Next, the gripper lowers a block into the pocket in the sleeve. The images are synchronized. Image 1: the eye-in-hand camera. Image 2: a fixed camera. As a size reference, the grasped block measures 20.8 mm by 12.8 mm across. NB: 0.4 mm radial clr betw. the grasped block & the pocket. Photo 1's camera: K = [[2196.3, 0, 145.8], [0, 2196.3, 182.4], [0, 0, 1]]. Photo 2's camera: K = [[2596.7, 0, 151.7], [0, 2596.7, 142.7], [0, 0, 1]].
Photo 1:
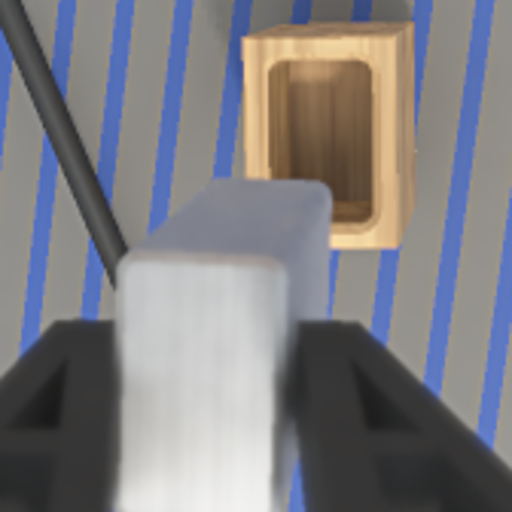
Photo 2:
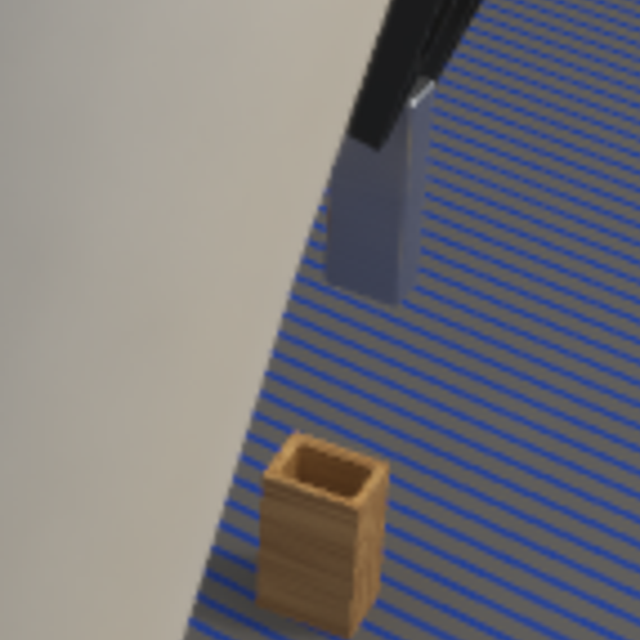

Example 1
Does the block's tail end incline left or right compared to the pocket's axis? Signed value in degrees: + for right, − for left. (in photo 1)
2
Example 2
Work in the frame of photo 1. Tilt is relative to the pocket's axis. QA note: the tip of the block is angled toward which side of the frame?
Left
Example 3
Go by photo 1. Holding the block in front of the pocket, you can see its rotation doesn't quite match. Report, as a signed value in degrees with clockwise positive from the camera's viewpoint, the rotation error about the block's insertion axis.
+3 degrees
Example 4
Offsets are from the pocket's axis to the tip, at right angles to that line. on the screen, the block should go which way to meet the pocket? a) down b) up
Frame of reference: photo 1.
b
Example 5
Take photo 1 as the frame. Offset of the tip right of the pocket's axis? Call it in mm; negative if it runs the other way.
0.5
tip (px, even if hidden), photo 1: (266, 280)
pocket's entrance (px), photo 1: (319, 143)
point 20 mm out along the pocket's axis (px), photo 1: (304, 157)
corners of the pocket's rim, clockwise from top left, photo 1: (266, 60), (371, 59), (373, 225), (268, 225)
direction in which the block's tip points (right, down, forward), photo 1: [0.14, -0.10, 0.99]
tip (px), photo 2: (369, 283)
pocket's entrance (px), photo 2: (326, 468)
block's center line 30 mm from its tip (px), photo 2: (377, 182)
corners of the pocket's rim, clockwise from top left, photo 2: (299, 440), (374, 466), (353, 497), (277, 470)
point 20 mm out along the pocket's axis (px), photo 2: (329, 410)
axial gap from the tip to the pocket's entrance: 64.2 mm
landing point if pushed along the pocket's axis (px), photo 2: (355, 477)
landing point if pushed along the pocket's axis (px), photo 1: (323, 206)
